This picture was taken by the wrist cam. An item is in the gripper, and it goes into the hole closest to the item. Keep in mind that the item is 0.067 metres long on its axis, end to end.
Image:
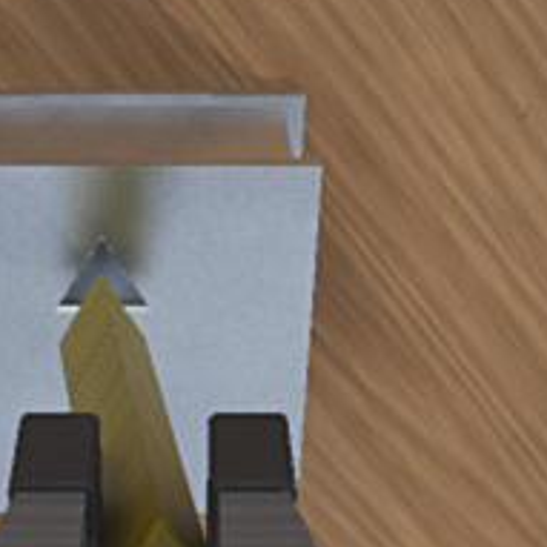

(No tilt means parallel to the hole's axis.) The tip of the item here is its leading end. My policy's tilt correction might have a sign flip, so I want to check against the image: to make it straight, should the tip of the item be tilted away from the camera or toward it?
The tip should be tilted toward the camera.
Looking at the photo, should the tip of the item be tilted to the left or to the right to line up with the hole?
To the right.
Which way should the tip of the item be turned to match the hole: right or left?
Right
